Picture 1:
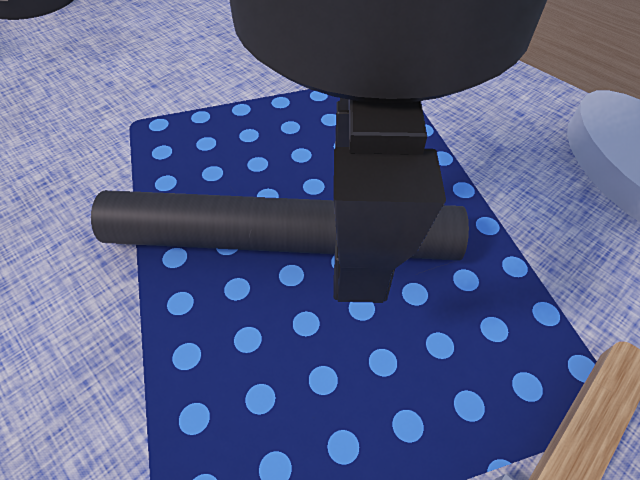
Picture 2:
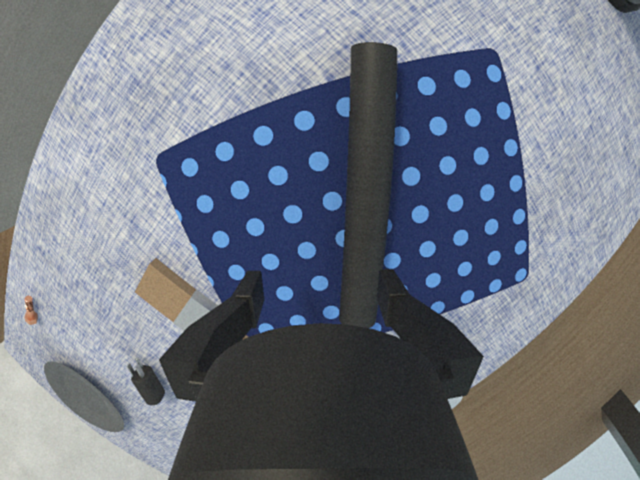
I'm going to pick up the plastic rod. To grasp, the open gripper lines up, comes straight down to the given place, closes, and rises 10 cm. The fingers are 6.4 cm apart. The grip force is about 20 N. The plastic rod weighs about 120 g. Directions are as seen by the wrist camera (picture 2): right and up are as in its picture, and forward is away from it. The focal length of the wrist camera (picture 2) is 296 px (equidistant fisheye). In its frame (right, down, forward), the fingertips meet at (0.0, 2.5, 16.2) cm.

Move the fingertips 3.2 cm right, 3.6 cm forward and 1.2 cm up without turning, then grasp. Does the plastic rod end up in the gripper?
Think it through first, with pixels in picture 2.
Open fingertips: (321, 260) and (413, 258)
Their height above the table: 2.6 cm
Way in: clear.
The fingers overlap it by 0.4 cm from their tips.
They meet a corner or a slope.
That's too steep for friction to hold.
Answer: No.

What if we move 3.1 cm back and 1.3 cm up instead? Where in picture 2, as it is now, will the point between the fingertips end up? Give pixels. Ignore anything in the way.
(320, 268)

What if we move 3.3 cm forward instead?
(320, 278)

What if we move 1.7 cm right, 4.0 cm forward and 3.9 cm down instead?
(343, 331)

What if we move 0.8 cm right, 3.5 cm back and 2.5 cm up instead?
(339, 241)

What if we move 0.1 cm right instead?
(322, 285)

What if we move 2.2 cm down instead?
(320, 323)

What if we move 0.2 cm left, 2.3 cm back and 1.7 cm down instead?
(317, 327)
